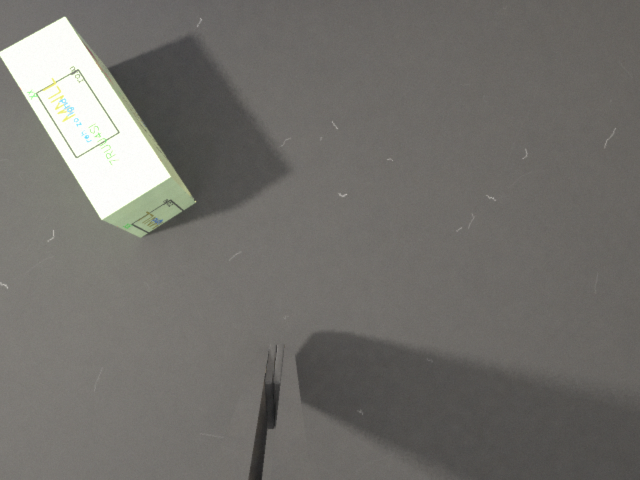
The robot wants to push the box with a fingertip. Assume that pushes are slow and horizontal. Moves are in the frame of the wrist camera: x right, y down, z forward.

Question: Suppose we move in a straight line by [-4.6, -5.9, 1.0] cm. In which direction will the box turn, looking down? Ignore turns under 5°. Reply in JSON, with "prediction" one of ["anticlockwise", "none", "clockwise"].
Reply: {"prediction": "none"}

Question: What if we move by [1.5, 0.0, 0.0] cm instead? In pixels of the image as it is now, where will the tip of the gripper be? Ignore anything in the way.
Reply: [328, 366]
